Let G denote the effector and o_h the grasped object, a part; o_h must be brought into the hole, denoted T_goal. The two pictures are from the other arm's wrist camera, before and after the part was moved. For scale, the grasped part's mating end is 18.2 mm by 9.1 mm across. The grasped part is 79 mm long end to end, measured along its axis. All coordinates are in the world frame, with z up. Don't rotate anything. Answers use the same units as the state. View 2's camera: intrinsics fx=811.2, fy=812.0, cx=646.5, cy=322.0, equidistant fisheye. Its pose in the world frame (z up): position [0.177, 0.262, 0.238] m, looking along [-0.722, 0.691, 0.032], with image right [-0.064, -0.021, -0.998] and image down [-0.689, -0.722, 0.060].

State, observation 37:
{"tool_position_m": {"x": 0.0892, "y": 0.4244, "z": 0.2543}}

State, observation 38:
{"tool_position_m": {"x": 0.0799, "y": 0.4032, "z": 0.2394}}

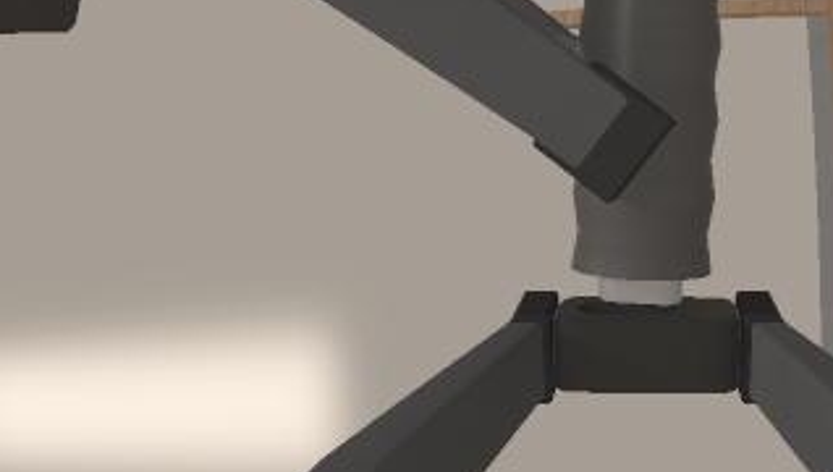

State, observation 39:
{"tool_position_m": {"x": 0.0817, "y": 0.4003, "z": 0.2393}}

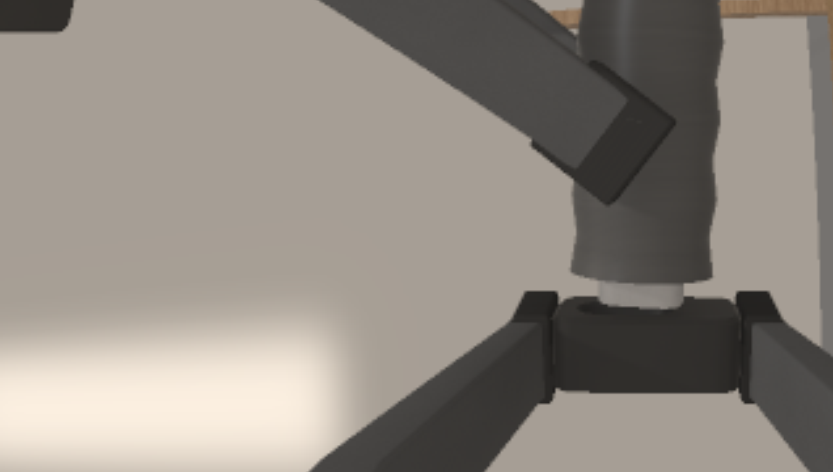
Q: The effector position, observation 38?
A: {"x": 0.0799, "y": 0.4032, "z": 0.2394}

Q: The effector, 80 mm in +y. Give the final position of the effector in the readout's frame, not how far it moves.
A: {"x": 0.0817, "y": 0.4803, "z": 0.2393}
